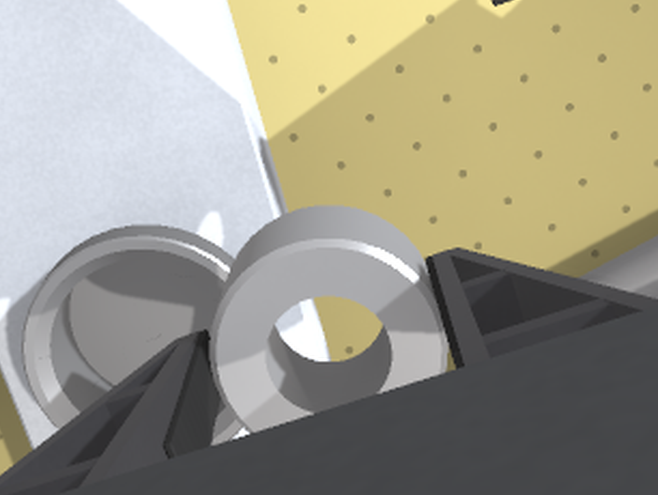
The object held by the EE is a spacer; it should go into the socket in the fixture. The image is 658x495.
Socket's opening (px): [146, 356]

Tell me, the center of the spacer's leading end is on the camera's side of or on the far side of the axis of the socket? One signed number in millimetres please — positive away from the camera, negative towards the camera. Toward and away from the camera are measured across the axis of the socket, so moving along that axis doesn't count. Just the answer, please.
-16.2
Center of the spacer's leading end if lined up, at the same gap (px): [134, 396]
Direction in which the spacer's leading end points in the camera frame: [0.00, -0.33, 0.94]

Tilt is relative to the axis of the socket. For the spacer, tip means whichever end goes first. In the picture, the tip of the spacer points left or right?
right
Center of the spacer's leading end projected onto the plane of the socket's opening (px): [325, 276]
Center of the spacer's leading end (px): [329, 309]
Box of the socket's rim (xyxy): [47, 263, 244, 445]
